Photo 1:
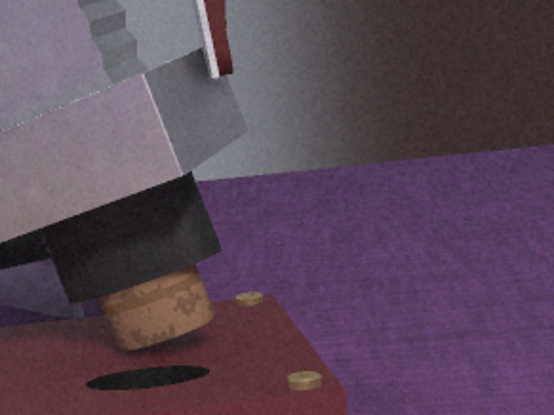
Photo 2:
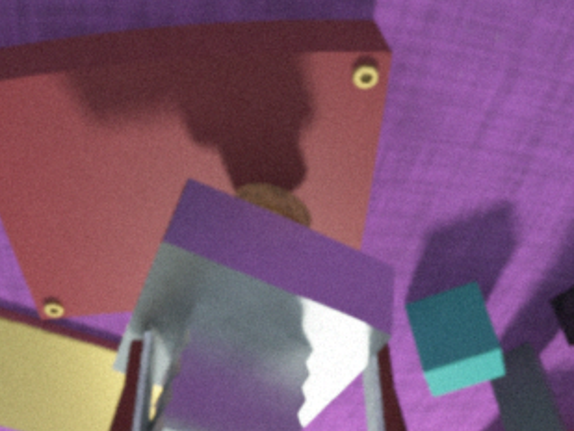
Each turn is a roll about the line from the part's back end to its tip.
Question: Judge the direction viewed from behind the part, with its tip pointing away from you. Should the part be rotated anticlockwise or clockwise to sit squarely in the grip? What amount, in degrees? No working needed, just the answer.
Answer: anticlockwise, 22 deg
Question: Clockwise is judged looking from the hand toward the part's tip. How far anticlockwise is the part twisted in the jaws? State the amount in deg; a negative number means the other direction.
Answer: -22
